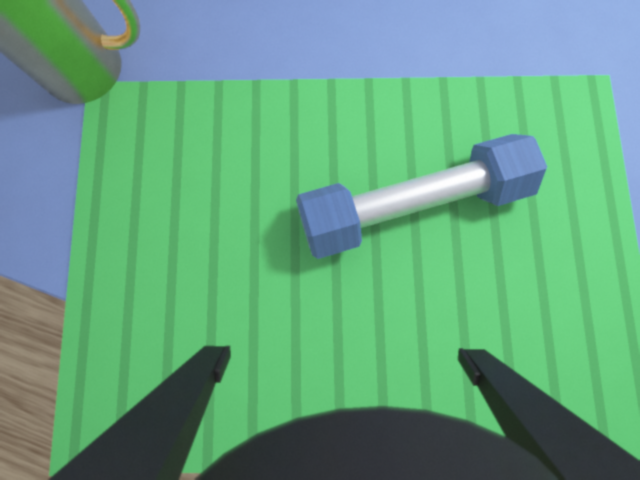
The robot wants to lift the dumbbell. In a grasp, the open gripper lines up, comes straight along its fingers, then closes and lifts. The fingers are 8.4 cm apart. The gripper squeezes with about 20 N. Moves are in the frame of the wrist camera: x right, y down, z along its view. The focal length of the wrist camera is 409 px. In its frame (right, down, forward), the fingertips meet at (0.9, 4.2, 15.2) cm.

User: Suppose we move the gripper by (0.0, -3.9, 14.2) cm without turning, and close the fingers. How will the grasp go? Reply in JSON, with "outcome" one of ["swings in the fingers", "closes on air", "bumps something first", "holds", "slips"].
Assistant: {"outcome": "slips"}

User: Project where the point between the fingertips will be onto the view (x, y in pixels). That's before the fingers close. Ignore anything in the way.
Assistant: (332, 243)

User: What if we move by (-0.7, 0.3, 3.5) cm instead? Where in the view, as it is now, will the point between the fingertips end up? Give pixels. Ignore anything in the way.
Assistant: (323, 339)

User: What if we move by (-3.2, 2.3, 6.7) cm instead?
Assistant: (277, 361)
